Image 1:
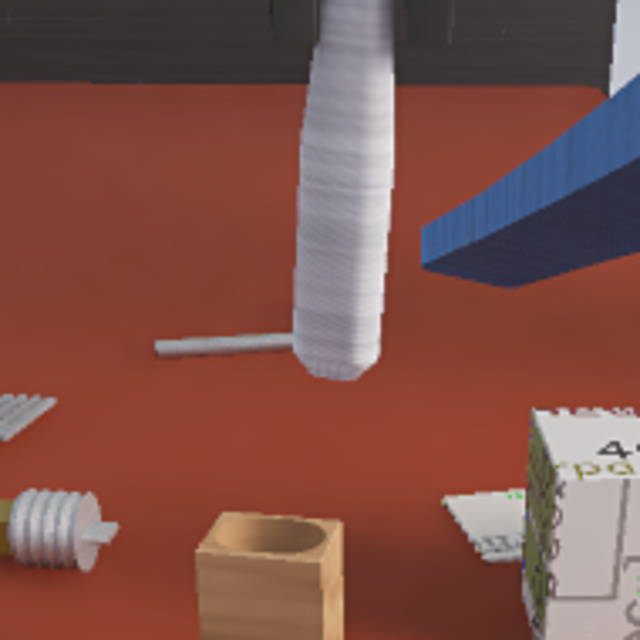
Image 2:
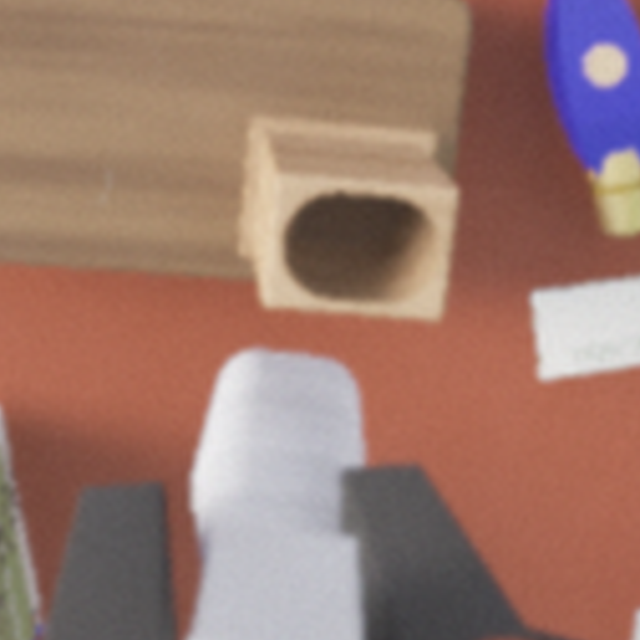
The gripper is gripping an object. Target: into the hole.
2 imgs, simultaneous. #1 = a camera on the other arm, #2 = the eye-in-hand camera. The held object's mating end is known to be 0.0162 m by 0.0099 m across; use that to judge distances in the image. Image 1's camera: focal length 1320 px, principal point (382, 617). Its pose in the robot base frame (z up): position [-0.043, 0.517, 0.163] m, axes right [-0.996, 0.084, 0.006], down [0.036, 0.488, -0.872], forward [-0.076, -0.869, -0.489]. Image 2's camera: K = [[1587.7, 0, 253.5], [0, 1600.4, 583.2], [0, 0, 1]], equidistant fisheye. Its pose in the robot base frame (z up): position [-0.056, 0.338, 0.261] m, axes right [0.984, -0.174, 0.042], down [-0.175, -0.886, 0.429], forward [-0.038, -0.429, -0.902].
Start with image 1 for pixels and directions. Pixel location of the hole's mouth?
(270, 534)

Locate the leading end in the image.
(334, 372)

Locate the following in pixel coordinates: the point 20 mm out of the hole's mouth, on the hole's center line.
(266, 438)

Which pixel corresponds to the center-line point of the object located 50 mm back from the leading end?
(350, 96)

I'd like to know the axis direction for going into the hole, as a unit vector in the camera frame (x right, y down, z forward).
[-0.01, 0.87, 0.49]

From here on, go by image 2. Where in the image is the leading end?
(288, 388)

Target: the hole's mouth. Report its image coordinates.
(361, 248)

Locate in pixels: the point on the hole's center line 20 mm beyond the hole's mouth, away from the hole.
(378, 286)

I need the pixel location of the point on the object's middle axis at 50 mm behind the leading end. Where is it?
(278, 516)

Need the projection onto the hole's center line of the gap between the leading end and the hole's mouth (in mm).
29.9 mm

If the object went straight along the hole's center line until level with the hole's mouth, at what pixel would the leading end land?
(275, 319)

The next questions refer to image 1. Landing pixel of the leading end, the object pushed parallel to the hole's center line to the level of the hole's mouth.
(335, 516)

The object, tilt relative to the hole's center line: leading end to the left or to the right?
left

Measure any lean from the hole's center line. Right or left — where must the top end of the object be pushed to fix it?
It must be pushed to the left.

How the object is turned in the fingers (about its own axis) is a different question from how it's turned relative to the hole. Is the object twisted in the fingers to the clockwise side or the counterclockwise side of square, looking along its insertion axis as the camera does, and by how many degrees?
the clockwise side, 10.1 degrees

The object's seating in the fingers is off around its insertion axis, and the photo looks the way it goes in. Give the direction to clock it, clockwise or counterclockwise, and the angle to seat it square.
counterclockwise, 10.1°

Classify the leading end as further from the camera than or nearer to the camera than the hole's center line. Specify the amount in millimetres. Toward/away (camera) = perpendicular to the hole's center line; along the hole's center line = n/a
further, 7.9 mm

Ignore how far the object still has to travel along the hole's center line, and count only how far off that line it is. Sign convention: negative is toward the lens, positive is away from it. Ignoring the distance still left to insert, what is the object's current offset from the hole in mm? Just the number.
7.9

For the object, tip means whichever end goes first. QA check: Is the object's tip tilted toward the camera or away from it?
The tip is tilted 6.1° away from the camera.

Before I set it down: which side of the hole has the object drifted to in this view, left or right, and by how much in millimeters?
Right, 13.0 millimeters

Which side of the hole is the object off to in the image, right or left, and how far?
Right, 13.0 mm

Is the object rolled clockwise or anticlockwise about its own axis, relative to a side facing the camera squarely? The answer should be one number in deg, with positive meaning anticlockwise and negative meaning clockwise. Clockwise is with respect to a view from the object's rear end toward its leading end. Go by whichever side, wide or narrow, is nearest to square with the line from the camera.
-12.3
